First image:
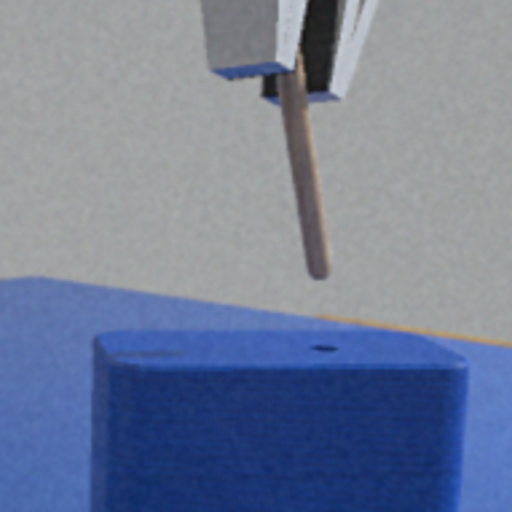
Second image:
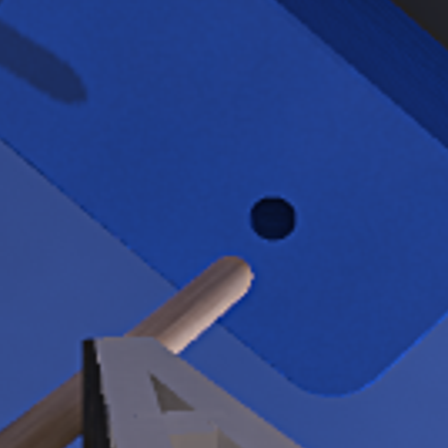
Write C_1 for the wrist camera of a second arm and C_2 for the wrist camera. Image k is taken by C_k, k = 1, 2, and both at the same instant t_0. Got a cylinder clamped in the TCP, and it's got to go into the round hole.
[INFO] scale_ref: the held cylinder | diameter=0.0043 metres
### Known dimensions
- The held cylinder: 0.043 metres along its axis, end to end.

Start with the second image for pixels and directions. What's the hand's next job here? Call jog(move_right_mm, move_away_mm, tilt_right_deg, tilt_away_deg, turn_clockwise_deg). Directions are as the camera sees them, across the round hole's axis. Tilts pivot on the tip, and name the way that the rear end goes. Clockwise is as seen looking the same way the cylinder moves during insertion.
jog(2.4, -0.8, 21, -3, 0)
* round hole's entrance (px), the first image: x=323, y=348
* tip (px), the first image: x=321, y=279
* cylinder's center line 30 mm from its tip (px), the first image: x=294, y=107
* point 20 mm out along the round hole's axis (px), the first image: x=329, y=230
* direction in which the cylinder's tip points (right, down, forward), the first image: [0.21, 0.88, 0.42]
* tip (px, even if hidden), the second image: x=239, y=269
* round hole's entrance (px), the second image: x=272, y=218
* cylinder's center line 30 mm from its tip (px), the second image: x=75, y=406
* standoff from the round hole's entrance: 12.1 mm
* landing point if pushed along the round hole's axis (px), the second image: x=249, y=221
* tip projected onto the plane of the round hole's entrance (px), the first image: x=317, y=350
